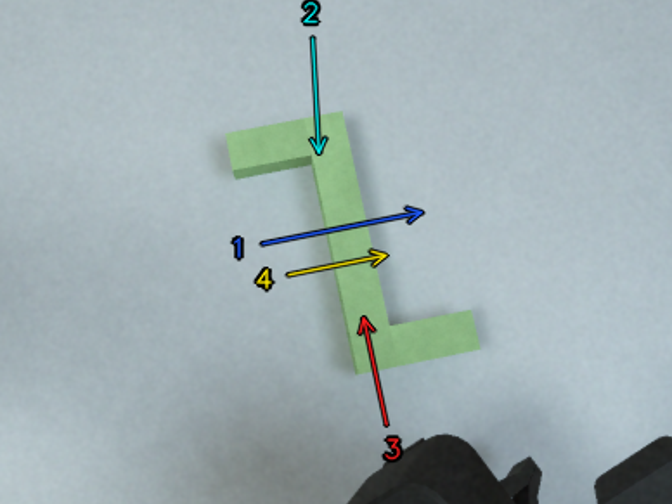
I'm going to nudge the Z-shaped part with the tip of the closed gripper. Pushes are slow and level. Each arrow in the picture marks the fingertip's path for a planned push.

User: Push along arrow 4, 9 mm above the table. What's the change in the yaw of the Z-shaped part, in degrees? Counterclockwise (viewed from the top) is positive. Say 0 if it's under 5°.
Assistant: 22
